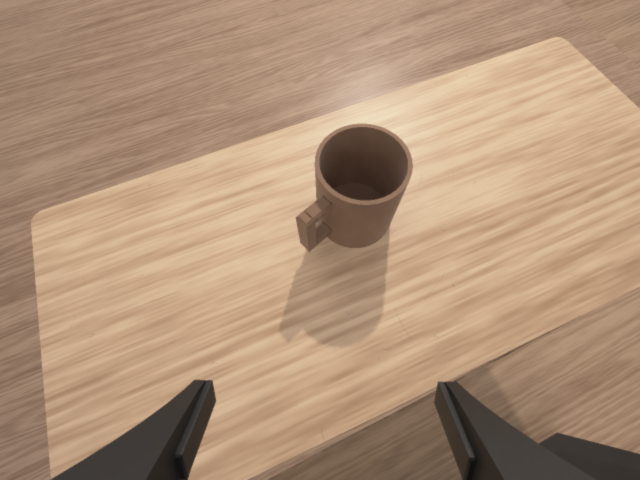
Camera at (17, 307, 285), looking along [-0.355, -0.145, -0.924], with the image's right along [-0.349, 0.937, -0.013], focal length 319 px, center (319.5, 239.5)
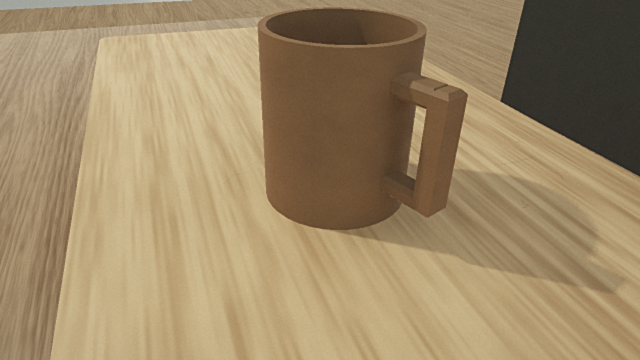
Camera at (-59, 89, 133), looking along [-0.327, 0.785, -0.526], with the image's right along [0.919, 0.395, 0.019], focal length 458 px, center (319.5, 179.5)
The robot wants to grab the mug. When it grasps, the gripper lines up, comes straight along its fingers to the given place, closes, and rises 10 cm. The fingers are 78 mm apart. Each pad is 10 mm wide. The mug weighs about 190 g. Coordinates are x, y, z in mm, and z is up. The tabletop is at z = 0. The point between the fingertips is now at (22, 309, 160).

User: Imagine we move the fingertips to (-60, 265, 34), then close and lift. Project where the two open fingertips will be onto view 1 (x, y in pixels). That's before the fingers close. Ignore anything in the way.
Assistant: (262, 260) and (356, 260)

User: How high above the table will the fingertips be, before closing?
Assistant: 34 mm

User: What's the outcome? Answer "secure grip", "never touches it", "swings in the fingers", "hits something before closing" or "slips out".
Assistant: never touches it

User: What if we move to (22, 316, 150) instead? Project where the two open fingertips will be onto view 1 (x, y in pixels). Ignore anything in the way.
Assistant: (239, 396) and (445, 397)

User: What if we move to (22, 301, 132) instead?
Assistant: (219, 379) and (396, 381)

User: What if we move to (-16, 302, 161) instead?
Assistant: (245, 284) and (440, 284)

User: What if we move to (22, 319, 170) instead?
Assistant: (234, 403) and (476, 405)
